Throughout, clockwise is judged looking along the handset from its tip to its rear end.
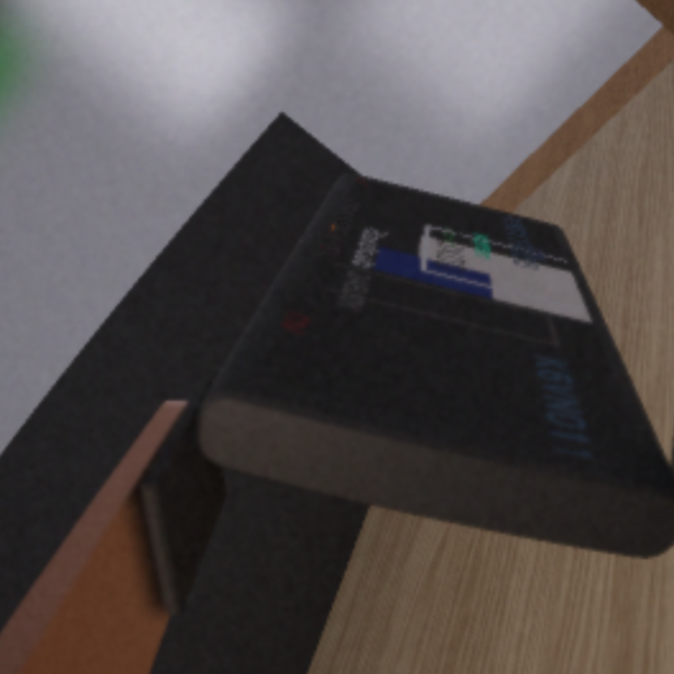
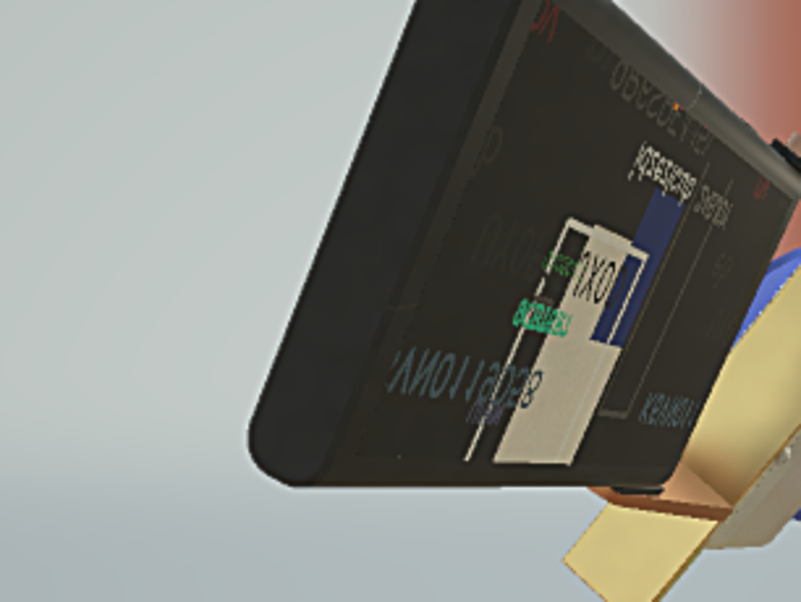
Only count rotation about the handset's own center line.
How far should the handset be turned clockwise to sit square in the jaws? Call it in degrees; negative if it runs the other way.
+14.9
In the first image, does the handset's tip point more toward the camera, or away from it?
away
